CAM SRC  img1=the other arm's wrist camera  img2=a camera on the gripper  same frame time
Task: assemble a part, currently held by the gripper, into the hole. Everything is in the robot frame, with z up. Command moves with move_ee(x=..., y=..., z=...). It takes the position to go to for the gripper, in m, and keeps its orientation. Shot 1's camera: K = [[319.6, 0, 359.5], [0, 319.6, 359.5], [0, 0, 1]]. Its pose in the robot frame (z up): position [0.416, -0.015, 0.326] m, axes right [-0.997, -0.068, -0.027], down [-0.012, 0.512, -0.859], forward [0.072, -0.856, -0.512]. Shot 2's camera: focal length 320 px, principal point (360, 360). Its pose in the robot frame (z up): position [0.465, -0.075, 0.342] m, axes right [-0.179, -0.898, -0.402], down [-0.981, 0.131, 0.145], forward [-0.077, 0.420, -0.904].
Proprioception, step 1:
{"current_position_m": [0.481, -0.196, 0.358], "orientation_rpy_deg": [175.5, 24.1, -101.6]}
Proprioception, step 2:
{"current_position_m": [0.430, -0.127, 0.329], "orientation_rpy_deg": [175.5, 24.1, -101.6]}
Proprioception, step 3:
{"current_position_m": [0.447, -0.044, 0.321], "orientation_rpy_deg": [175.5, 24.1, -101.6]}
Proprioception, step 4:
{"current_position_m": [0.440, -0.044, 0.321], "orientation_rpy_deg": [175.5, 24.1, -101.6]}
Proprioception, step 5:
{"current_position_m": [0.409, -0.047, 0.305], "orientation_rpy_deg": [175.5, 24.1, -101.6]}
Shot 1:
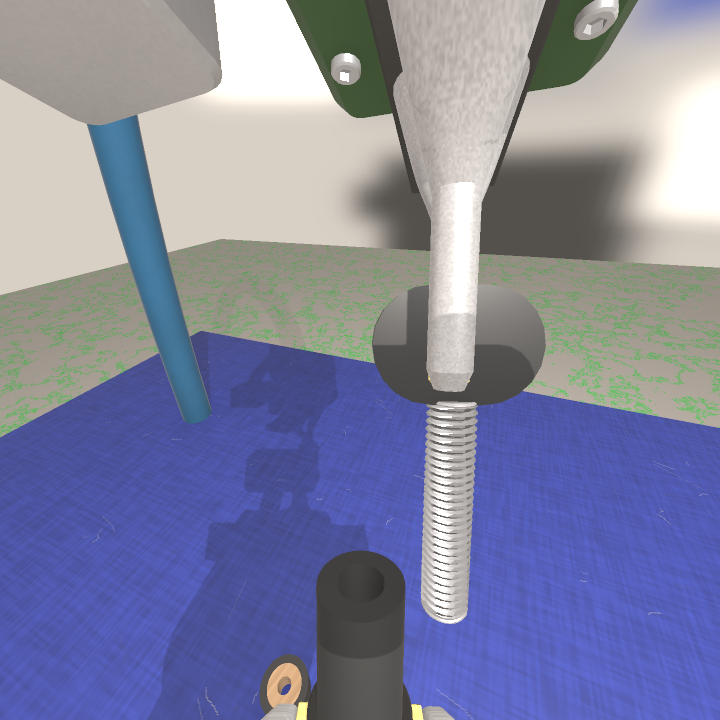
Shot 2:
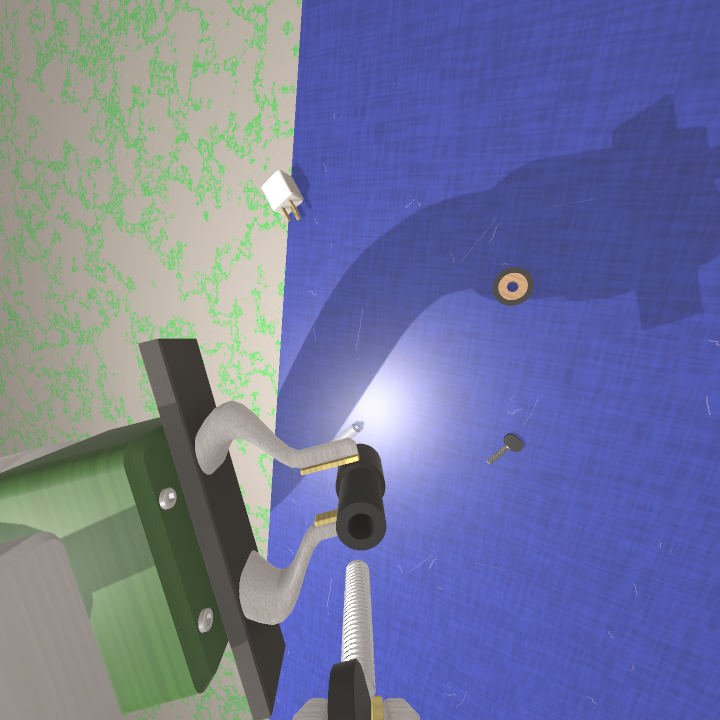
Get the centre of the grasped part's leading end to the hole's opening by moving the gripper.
move_ee(x=0.420, y=-0.050, z=0.304)
